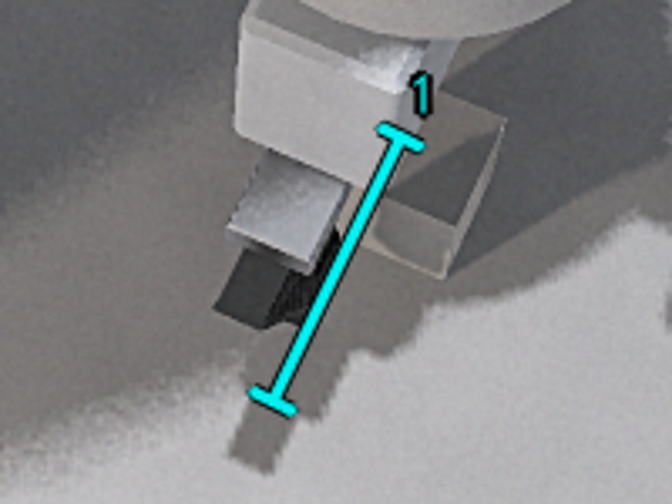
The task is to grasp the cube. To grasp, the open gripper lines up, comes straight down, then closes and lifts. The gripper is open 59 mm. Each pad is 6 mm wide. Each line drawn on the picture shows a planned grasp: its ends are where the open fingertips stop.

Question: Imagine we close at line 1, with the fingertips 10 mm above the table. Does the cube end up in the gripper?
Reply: No.
